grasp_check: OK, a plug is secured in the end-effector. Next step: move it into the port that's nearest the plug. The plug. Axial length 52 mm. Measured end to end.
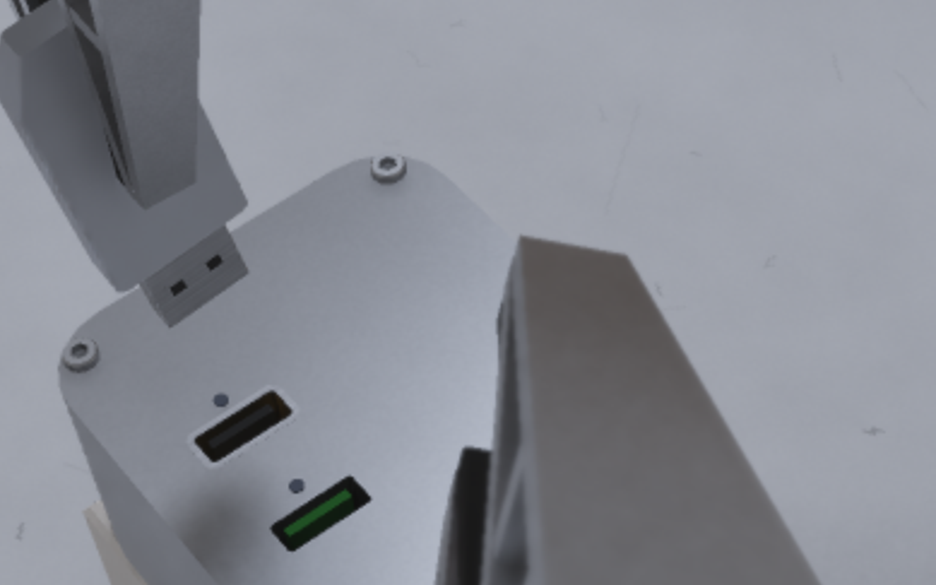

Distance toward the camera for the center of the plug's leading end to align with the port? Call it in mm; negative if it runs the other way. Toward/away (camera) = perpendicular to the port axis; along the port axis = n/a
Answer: 1.6
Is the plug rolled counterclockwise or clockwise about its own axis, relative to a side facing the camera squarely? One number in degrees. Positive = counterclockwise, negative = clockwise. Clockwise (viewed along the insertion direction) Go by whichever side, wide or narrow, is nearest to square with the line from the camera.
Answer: 10
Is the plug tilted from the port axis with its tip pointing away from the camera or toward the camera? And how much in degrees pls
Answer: Away, 2 degrees
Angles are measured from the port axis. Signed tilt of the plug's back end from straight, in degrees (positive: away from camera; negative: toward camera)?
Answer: -2°
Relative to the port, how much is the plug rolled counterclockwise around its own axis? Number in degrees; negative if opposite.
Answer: -2
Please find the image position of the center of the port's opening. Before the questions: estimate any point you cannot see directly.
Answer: (243,426)
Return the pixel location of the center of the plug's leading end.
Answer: (201,291)
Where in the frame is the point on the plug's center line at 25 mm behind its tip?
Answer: (135,166)
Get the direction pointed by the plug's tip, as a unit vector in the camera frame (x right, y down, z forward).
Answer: [0.23, 0.55, 0.80]
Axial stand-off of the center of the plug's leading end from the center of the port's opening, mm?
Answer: 25.8 mm
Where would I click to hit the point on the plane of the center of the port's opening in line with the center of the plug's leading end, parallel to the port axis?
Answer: (238,418)
